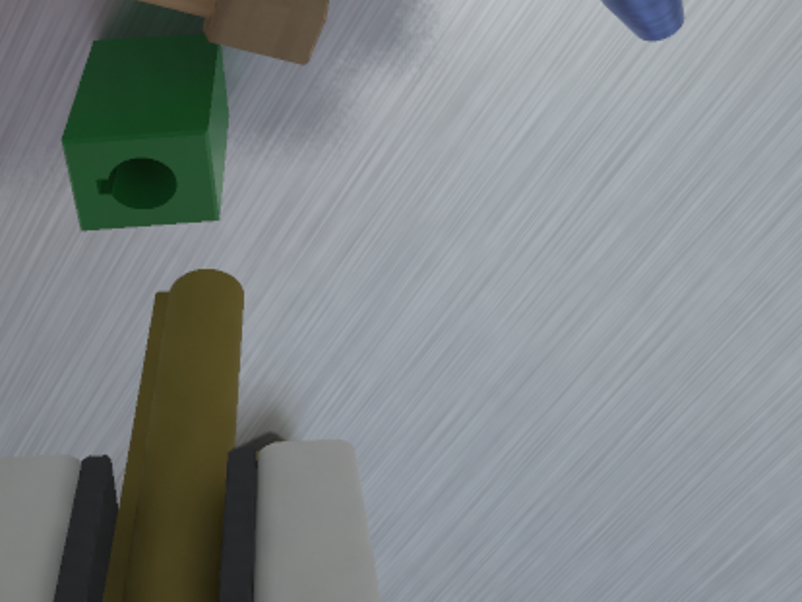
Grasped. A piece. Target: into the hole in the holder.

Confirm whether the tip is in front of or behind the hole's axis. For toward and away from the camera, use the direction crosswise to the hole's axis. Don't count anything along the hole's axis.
in front
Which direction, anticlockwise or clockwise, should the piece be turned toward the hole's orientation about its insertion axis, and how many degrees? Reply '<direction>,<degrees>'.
anticlockwise,3
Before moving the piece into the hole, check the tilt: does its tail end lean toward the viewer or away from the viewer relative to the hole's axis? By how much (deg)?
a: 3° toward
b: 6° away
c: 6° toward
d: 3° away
a
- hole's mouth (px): [142, 184]
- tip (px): [206, 294]
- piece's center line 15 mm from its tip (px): [190, 443]
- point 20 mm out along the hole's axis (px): [110, 344]
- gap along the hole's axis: 15.6 mm
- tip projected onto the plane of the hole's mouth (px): [218, 177]
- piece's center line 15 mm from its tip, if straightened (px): [191, 449]
